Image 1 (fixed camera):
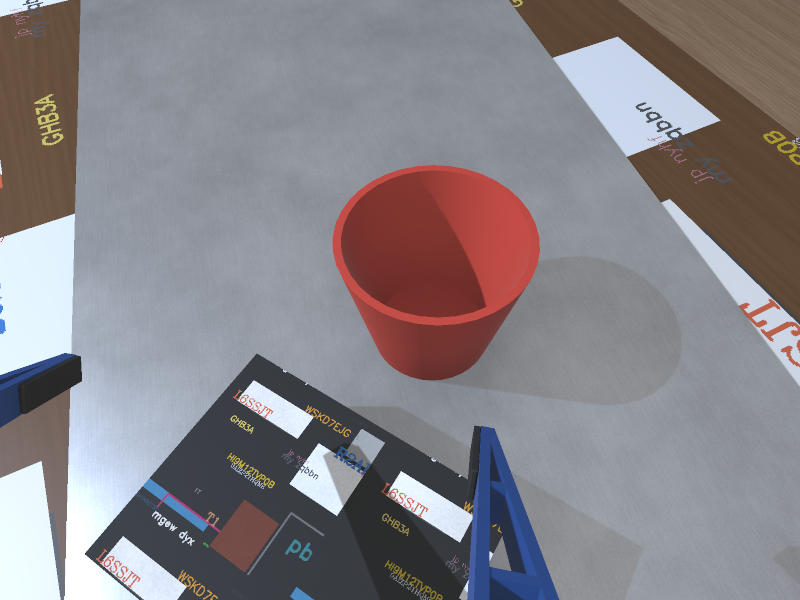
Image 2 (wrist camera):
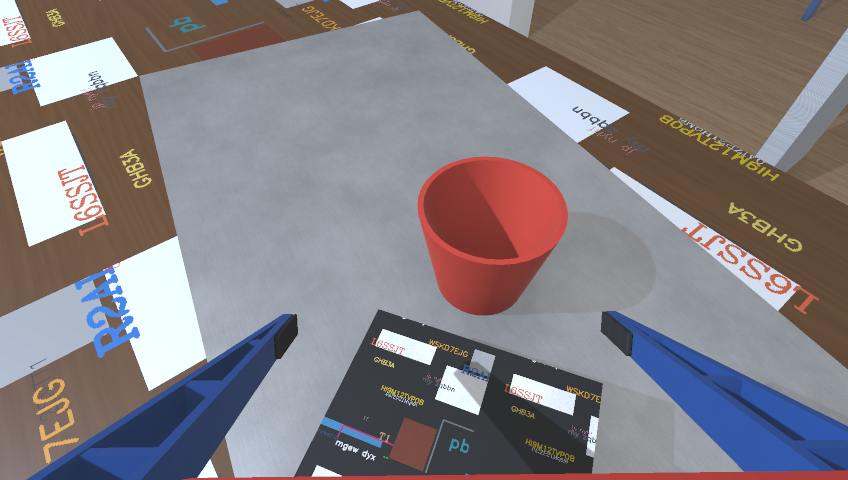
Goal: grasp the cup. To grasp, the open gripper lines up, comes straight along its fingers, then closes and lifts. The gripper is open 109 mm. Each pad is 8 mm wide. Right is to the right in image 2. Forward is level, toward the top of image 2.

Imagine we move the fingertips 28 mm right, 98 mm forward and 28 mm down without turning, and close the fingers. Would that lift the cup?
No

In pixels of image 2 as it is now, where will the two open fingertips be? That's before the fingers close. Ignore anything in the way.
(392, 190) and (591, 189)
